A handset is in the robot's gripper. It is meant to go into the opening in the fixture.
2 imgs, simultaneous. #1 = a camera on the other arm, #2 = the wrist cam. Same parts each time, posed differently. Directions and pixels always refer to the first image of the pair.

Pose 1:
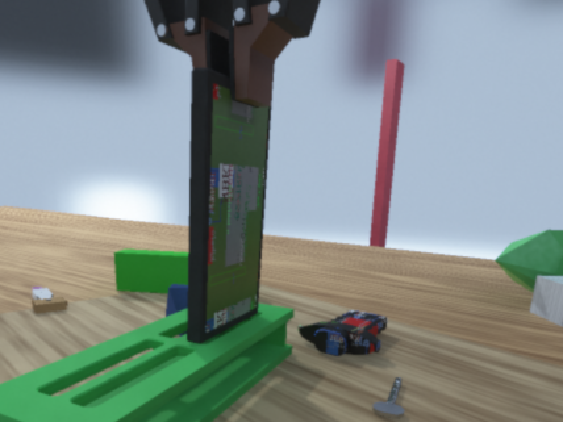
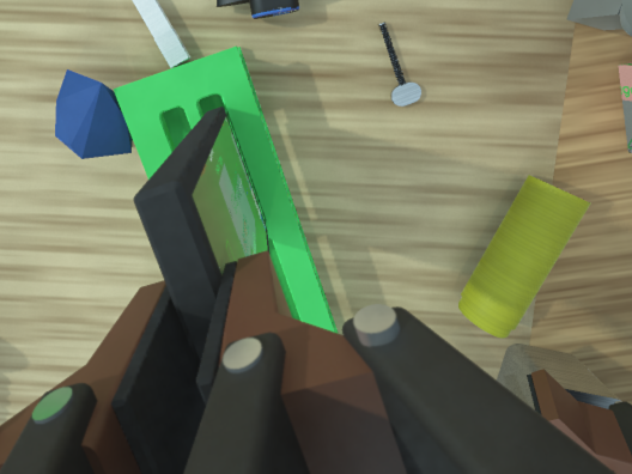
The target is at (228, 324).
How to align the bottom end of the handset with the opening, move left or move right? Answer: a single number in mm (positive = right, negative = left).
1.4

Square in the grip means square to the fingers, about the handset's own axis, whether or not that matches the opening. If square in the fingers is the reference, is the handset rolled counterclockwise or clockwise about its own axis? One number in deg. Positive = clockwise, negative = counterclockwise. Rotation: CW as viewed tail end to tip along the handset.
0
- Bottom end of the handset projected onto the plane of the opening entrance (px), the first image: (225, 327)
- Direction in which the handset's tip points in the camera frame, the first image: [-0.07, 0.95, 0.29]

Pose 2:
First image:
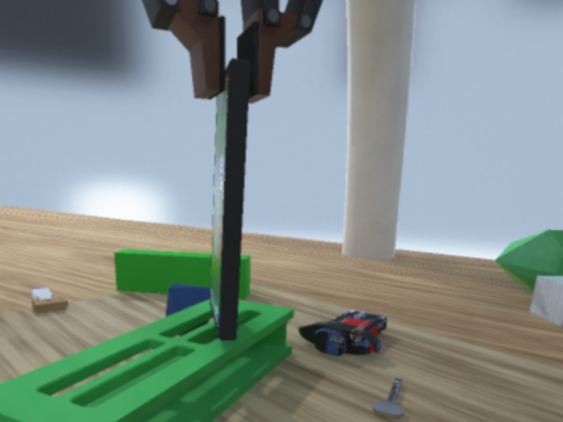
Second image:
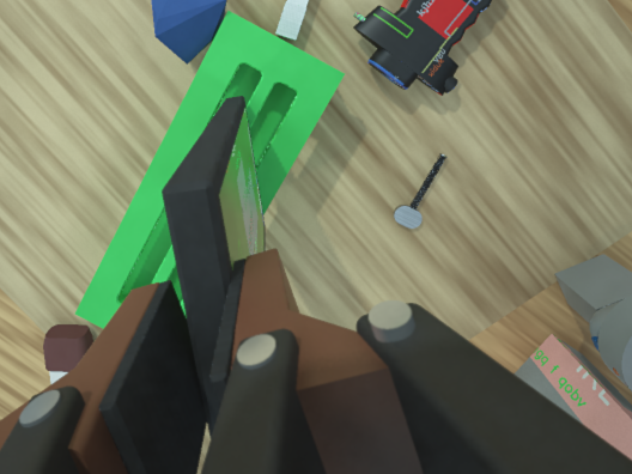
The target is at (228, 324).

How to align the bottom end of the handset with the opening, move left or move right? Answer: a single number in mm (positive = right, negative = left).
3.7

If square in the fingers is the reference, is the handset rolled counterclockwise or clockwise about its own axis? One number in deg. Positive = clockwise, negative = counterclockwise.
10
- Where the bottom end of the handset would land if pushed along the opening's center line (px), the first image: (221, 328)
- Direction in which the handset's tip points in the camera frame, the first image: [-0.07, 0.96, 0.27]
